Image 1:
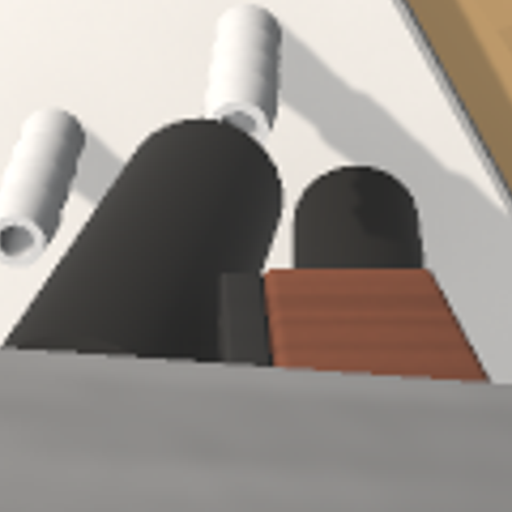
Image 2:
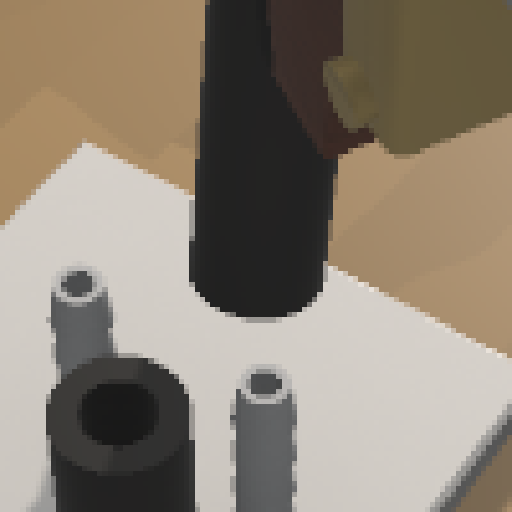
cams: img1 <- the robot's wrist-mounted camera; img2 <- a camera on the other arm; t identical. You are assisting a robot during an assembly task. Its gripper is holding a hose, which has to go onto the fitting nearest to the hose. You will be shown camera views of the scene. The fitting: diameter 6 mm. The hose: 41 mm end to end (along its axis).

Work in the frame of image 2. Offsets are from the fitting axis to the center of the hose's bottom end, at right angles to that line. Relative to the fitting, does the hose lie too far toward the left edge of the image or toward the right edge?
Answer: It lies too far toward the left edge.
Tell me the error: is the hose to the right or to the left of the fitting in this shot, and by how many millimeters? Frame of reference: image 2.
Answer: To the left, 0.7 millimeters
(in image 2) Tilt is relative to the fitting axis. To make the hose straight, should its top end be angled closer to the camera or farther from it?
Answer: It should be angled closer to the camera.
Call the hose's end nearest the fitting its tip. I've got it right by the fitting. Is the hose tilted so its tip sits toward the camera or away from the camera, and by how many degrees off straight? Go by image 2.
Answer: Tip toward the camera, 8°
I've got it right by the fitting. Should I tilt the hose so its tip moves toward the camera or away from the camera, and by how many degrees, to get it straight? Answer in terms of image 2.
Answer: Tip away from the camera, 8°
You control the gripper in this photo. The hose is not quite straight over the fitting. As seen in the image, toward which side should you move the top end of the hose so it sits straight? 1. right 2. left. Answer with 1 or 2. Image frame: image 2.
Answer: 2
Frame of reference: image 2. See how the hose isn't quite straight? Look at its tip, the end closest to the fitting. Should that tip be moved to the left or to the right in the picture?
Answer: Right
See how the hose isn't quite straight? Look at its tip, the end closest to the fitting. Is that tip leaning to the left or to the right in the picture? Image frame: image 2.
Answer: Left
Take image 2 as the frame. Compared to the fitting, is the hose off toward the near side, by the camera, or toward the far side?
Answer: Toward the far side, 1.9 mm.
